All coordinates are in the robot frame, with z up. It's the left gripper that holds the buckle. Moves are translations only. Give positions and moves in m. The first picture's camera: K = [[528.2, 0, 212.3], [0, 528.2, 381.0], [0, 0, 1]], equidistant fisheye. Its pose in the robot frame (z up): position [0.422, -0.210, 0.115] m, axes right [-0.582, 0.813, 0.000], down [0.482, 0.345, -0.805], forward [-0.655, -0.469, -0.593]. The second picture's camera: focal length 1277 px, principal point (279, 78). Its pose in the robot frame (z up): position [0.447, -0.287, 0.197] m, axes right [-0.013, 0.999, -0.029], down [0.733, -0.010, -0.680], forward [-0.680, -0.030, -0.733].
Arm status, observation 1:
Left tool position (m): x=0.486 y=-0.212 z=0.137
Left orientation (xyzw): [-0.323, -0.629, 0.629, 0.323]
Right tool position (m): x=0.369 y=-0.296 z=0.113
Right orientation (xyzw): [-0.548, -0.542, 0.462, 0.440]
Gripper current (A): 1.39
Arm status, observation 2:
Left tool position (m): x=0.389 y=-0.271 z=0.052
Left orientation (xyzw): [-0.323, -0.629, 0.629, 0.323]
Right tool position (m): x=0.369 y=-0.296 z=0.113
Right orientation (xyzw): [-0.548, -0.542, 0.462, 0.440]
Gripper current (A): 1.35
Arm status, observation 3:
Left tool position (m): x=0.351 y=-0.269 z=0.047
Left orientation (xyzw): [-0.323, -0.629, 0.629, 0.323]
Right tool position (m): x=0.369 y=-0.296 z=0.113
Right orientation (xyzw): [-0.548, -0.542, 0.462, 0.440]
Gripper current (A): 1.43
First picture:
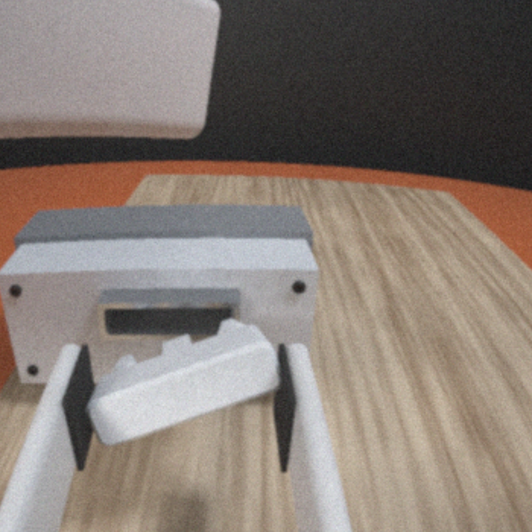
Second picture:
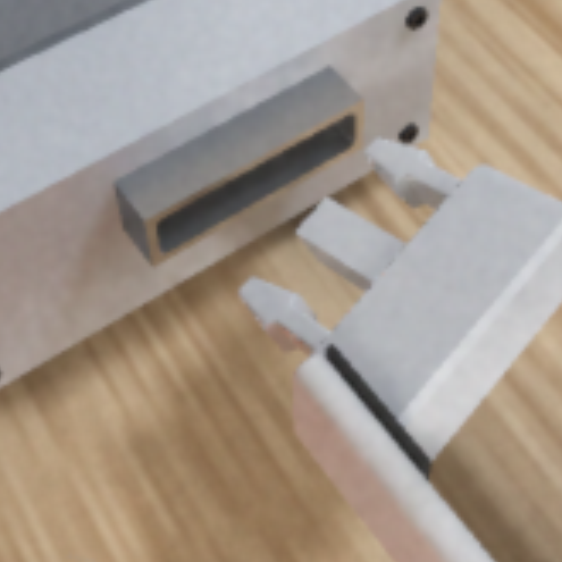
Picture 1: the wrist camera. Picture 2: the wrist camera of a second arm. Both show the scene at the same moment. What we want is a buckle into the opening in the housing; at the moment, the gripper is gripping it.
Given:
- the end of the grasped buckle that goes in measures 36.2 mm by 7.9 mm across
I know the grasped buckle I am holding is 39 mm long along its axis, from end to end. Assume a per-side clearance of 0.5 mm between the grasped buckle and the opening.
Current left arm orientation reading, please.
[-0.323, -0.629, 0.629, 0.323]
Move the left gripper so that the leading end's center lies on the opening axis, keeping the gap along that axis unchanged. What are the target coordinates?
x=0.353 y=-0.272 z=0.050
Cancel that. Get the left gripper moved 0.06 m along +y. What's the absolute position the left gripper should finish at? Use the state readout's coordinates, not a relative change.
x=0.351 y=-0.209 z=0.047
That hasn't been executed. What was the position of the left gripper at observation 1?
x=0.486 y=-0.212 z=0.137
